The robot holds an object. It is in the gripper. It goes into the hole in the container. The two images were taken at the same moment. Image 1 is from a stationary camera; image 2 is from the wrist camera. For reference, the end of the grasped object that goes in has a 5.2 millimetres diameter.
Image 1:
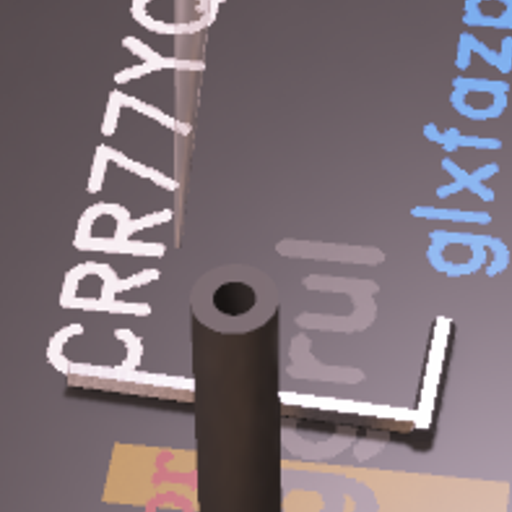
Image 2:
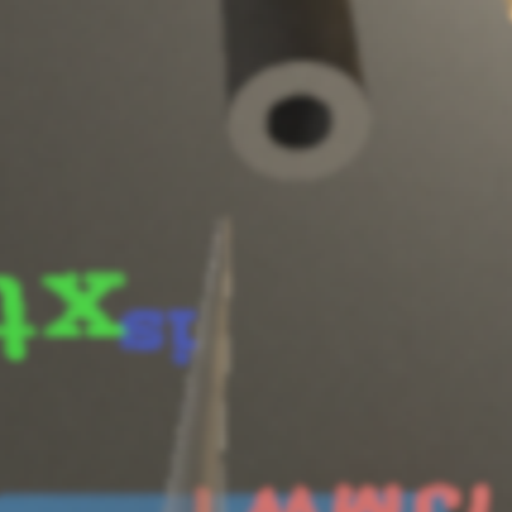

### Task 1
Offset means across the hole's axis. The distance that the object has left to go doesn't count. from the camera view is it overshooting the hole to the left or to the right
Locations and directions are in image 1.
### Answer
to the left
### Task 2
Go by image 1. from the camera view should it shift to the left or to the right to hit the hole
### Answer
to the right
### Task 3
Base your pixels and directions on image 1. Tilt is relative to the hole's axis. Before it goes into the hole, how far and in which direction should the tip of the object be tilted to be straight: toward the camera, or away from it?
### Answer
4.6° away from the camera
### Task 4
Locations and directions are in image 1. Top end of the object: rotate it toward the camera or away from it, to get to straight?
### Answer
Toward
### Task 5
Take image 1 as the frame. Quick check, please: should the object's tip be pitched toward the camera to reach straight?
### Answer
No
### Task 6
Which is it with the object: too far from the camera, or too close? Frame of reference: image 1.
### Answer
Too far from the camera, 7.8 mm.
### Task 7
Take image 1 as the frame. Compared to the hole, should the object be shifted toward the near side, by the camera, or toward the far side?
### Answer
Toward the near side, 7.8 mm.
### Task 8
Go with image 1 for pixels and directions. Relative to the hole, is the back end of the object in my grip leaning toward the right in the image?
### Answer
Yes
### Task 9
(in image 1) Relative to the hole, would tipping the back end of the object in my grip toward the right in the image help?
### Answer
No
